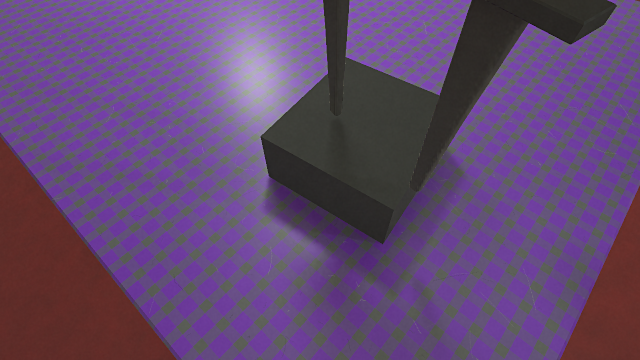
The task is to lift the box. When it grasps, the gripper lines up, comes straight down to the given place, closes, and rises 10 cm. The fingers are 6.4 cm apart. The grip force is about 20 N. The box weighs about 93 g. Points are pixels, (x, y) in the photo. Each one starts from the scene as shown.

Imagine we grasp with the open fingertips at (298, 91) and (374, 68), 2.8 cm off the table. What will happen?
It slips out as the fingers close.

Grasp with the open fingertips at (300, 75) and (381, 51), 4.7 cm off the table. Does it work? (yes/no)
no

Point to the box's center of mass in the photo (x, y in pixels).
(362, 142)
